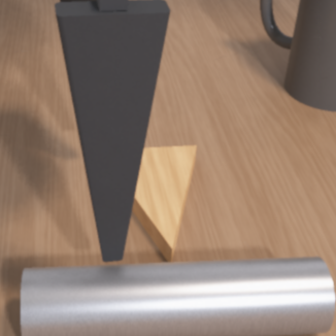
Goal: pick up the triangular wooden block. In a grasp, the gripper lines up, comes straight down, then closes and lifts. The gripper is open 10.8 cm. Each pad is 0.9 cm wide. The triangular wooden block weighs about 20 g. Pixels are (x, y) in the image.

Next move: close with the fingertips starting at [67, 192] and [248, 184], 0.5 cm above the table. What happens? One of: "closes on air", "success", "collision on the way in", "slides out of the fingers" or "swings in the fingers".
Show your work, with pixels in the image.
Way in: clear.
The fingers overlap it by 0.8 cm from their tips.
Width at the pads: 4.1 cm
Once gripped, the pads press on it about 20° from head-on.
Weight: about 20 g
Center of mass: [155, 184], 0.1 cm horizontally from the middle of where it's gripped
The pads can hold that.
Answer: success
